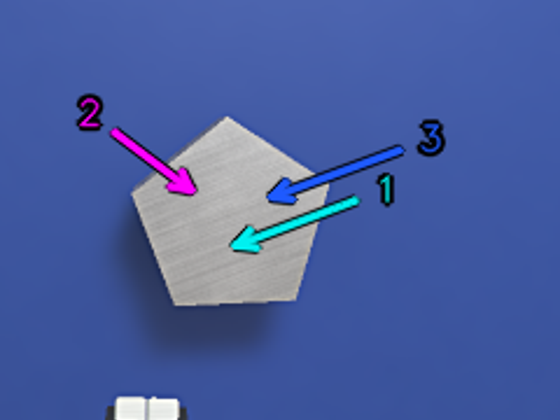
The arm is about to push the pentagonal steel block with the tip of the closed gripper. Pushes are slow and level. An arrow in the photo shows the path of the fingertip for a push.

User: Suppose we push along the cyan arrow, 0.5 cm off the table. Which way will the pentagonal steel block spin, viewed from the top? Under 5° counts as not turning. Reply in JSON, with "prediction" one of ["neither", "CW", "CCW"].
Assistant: {"prediction": "CW"}
